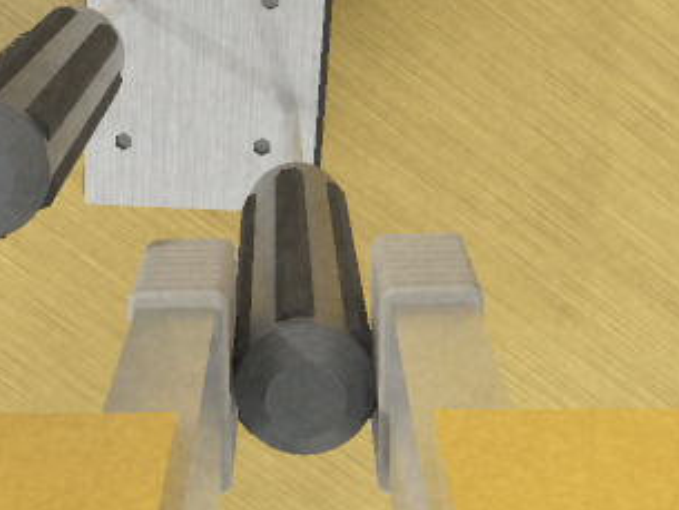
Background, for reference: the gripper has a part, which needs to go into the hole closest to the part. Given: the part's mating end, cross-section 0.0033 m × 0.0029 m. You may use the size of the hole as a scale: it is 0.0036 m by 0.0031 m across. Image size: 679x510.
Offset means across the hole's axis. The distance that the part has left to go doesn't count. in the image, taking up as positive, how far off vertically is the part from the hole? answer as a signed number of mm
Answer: +6.8 mm
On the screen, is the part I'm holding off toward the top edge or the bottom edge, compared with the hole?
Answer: top
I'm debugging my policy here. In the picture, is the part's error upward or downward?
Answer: Upward
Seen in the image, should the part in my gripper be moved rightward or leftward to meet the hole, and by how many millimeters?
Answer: Leftward, 5.0 mm
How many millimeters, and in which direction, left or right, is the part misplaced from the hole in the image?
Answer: 5.0 mm, right
